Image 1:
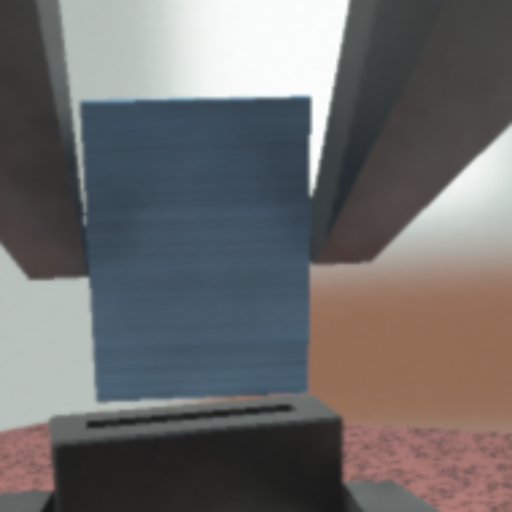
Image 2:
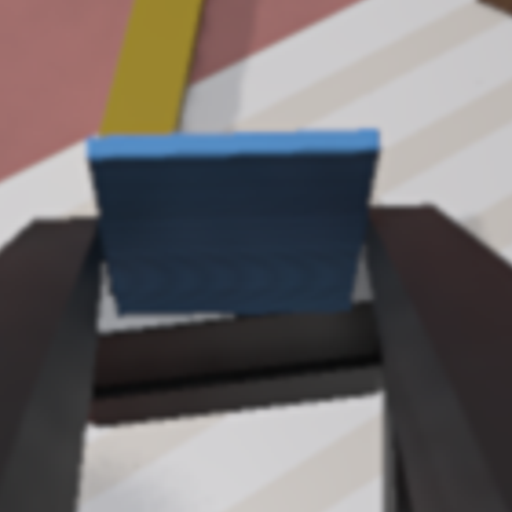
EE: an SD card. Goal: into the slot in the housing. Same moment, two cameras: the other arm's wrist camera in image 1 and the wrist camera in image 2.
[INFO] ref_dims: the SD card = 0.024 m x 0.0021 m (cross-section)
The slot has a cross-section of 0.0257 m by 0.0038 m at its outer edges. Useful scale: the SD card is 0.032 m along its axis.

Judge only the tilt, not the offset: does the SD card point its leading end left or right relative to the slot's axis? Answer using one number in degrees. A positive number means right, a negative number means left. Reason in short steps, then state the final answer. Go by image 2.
Leading end at (232, 305)
30 mm back along its center line: (233, 154)
If it were straight, that would be at (225, 148)
The difference has a component of 6.9 px right
At about 12.04 px/mm, that's 6.9 / 12.04 = 0.6 mm
Its back end leans asin(0.6 / 30) = 1° that way, so its leading end points left
Answer: -1

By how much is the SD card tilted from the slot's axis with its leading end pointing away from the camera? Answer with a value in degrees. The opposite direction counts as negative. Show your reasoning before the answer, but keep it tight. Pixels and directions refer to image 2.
If it were straight, the SD card would be seen about 26° from end-on
It's seen about 24° from end-on
Its back end leans 26 - 24 = 2° towards the camera, so its leading end points away from the camera
Answer: 2

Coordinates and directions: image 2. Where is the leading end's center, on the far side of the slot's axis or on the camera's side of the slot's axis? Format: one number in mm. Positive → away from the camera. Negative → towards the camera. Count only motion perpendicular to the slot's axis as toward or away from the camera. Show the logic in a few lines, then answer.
Image 2: leading end at (232, 305), slot at (223, 266)
Image 1: leading end at (202, 396), slot at (192, 416)
Let g be the gap along the axis, d the offset away from image 2's camera, and s the offset to the right in image 2
s ≈ 0.7 mm
In image 2 it looks -4.1 mm out along the axis: 0.46 g + 0.89 d - 0.01 s = -4.1
In image 1 it looks 2.2 mm out along the axis: 0.97 g + 0.25 d + 0.02 s = 2.2
Solving: g = 4.0 mm, d = -6.6 mm
Answer: -6.6

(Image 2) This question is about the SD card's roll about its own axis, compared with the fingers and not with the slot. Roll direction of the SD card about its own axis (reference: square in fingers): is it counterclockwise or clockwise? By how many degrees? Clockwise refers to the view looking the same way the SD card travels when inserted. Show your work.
Across its leading end, its midline runs from (117, 308) to (349, 302)
Square in the fingers, that would run from (117, 308) to (349, 302)
So it's rolled about 0°
Answer: 0°

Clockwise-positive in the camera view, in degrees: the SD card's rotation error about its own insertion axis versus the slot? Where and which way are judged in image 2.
5°

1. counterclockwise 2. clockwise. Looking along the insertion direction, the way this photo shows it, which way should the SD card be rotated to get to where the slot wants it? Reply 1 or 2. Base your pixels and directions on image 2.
1

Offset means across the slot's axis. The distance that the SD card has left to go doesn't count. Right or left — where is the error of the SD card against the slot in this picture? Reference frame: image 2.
Right
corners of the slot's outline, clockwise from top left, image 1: (85, 421), (290, 403), (298, 410), (87, 429)
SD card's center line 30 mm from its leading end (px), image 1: (196, 117)
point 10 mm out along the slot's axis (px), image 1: (188, 334)
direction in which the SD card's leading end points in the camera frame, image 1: [0.03, 0.96, 0.28]
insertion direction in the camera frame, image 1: [0.05, 0.96, 0.26]
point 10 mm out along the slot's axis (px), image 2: (221, 221)
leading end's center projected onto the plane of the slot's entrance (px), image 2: (233, 322)
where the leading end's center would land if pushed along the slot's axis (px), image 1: (203, 430)

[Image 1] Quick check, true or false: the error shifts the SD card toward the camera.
True

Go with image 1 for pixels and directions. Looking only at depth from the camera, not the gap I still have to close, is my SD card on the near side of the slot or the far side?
It's on the near side.

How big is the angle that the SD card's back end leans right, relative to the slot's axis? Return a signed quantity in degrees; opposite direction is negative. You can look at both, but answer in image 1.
1
